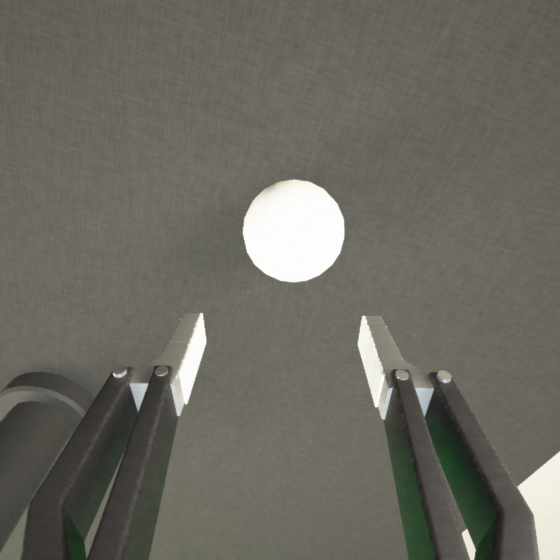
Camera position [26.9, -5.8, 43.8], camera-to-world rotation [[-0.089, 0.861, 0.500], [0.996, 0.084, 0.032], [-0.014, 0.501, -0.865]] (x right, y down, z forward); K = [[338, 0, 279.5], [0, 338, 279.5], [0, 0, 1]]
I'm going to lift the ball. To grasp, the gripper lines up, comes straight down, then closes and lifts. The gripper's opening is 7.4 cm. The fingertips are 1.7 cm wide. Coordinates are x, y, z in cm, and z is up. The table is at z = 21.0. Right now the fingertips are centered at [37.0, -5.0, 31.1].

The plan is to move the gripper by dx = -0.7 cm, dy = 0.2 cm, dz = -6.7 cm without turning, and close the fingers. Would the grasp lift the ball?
Yes.

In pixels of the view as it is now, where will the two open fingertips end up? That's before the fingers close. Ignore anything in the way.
[229, 254] and [345, 255]

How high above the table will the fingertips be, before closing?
3.4 cm

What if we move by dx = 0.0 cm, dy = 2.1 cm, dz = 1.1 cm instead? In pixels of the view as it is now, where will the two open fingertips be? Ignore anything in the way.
[247, 346] and [411, 349]

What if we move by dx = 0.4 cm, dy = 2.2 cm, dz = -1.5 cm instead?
[252, 320] and [394, 322]

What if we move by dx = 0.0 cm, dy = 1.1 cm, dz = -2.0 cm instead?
[233, 305] and [374, 307]

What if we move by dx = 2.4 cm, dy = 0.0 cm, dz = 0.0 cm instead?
[205, 364] and [350, 366]
